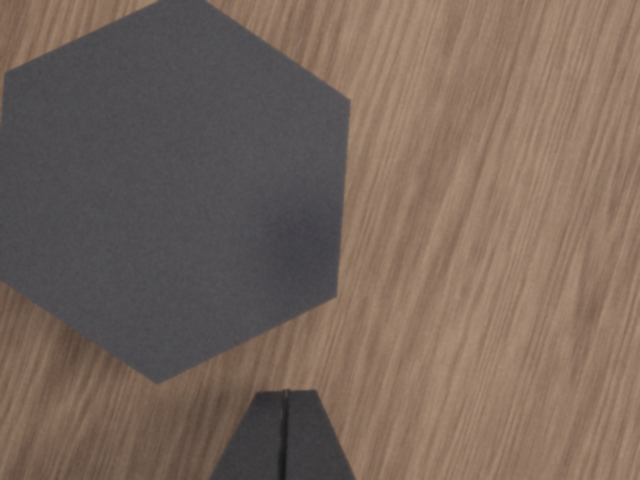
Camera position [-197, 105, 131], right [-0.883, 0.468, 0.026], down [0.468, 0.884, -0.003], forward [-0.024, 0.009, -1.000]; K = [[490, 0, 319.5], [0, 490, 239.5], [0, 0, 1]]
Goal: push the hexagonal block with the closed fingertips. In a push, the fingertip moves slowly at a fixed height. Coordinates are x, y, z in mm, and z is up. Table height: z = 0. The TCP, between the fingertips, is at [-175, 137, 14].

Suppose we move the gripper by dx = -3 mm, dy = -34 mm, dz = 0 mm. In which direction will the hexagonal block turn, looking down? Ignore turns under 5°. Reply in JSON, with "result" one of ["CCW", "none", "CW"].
{"result": "none"}
